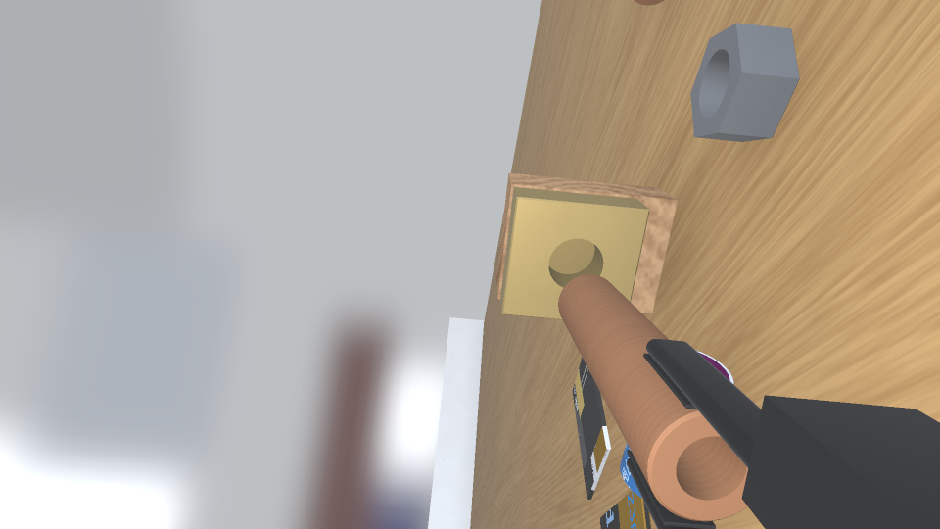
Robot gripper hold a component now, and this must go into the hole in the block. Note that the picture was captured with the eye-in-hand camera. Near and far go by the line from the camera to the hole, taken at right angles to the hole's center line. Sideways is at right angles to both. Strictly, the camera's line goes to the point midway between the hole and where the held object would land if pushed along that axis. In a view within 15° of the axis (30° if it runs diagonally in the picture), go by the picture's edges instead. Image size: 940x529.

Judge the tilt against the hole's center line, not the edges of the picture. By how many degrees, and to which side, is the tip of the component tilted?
4° to the left
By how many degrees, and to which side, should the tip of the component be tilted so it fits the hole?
4° to the right
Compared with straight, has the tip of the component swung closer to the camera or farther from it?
farther
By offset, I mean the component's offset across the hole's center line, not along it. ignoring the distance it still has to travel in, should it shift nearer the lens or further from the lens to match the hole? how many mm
nearer the lens, 5.9 mm
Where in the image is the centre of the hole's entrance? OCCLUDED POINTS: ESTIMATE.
(576, 264)
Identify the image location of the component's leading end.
(588, 303)
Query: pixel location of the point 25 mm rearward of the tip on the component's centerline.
(603, 324)
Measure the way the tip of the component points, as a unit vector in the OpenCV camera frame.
[0.00, -0.20, 0.98]
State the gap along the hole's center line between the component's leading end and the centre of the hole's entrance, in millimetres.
26.4
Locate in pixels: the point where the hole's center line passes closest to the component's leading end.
(587, 288)
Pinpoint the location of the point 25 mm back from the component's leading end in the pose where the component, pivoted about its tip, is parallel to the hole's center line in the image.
(601, 333)
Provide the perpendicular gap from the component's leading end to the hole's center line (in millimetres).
6.3
